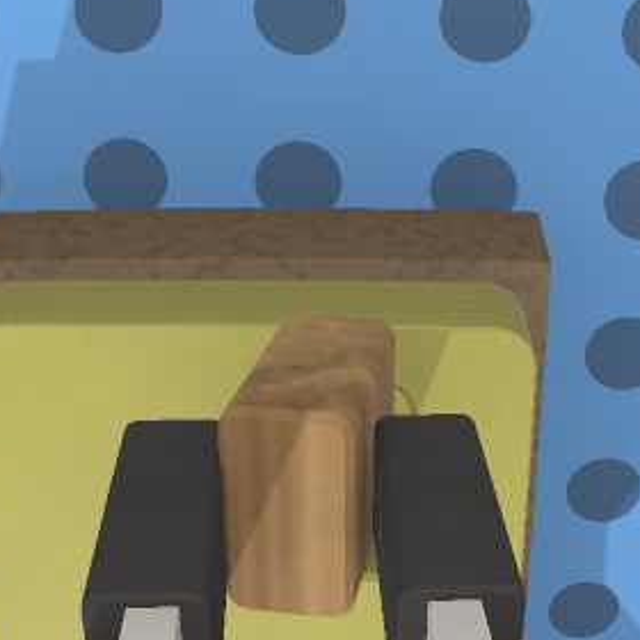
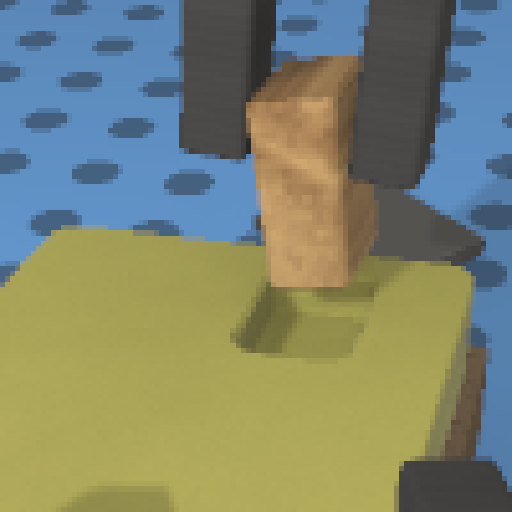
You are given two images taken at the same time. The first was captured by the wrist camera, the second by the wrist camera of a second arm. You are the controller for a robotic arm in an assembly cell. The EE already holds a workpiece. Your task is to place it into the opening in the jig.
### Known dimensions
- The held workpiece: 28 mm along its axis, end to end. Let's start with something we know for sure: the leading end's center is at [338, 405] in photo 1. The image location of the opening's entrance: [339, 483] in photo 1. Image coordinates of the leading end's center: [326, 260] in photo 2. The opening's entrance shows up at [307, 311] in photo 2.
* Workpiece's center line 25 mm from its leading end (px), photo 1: [293, 504]
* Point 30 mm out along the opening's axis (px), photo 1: [325, 622]
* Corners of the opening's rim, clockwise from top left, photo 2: [275, 266], [380, 277], [344, 361], [229, 347]
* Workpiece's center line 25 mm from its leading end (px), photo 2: [308, 101]
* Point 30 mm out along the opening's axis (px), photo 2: [310, 115]
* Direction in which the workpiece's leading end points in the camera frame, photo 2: [0.14, 0.81, 0.57]
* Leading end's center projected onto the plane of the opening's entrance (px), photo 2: [325, 276]
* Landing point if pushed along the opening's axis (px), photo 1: [339, 395]
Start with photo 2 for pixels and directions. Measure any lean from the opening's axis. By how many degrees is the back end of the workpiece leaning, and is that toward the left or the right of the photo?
7°, toward the left.
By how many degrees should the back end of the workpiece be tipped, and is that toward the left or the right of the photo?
7°, toward the right.
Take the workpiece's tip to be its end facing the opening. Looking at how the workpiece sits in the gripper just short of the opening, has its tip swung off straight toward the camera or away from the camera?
Its tip has swung 3° toward the camera.
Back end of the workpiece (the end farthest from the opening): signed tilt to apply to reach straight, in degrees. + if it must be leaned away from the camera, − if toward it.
-3°
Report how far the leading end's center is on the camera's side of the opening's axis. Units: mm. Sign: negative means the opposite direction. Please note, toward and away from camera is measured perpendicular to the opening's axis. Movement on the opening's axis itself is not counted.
-11.4
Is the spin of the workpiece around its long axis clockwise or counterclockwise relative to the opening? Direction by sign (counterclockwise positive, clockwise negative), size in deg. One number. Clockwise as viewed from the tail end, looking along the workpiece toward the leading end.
0
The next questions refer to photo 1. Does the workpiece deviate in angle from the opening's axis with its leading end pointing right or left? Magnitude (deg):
Right, 8°
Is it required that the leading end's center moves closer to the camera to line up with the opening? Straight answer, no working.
No
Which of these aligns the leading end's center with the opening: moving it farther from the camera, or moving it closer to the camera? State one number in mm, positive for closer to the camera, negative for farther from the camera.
-11.7
